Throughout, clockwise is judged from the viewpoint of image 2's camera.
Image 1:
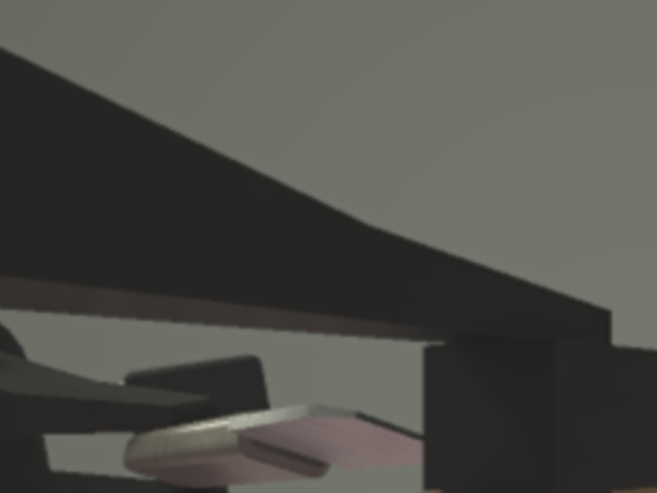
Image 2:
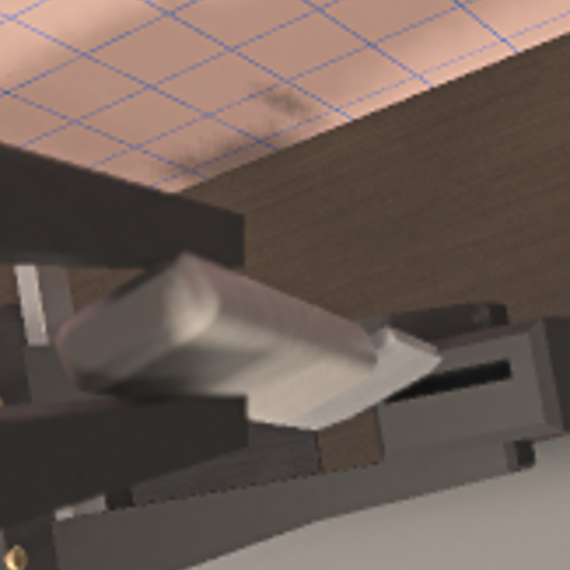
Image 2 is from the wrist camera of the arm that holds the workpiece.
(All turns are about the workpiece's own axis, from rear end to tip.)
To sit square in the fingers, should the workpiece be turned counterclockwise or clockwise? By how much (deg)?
clockwise, 29 degrees
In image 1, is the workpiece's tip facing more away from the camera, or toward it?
toward
